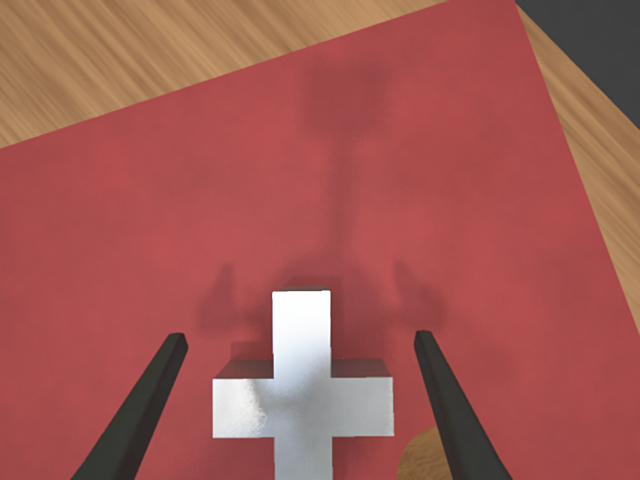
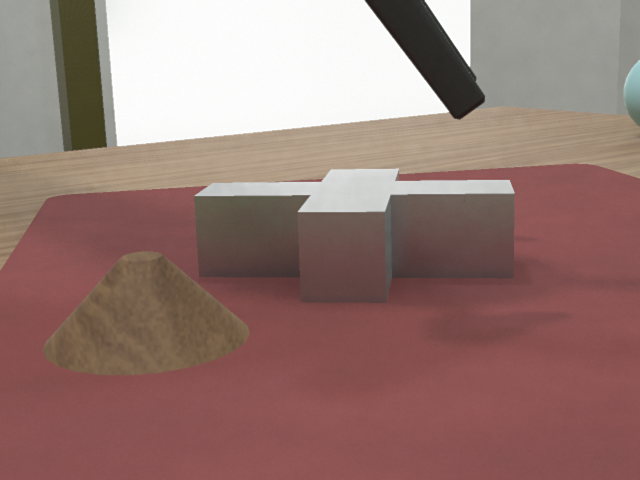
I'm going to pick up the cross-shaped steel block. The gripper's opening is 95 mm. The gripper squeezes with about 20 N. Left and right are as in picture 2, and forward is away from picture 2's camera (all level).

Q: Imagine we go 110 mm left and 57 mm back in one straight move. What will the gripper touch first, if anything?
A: Nothing
